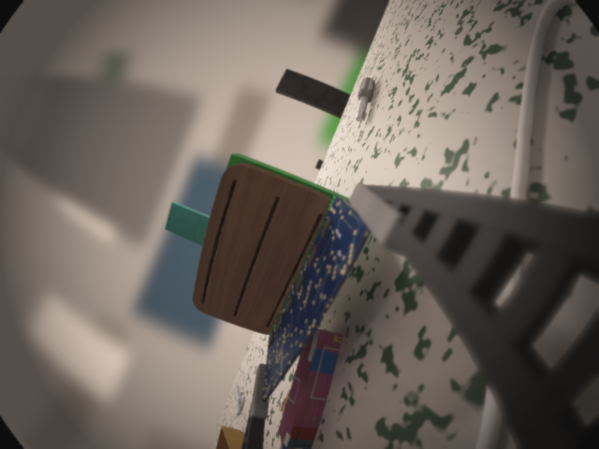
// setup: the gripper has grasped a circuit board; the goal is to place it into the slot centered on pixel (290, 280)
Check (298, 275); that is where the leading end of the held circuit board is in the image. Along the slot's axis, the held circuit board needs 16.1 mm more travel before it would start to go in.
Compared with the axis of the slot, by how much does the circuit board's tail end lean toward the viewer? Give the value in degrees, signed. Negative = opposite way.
3
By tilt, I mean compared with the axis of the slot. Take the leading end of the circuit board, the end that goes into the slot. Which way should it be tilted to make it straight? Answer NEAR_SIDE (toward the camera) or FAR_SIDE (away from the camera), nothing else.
NEAR_SIDE
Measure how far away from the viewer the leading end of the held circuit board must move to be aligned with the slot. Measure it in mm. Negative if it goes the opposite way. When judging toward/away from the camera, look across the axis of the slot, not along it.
14.3
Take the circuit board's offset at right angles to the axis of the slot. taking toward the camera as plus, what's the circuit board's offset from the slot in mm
+14.3 mm
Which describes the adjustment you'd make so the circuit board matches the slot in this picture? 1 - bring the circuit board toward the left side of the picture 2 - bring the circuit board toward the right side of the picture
1
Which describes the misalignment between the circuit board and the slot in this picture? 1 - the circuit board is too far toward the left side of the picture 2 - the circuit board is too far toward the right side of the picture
2
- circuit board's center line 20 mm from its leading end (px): (300, 297)
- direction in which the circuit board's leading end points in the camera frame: [-0.03, -0.28, 0.96]
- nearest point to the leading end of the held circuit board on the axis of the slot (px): (289, 297)
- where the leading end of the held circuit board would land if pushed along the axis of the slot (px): (298, 260)
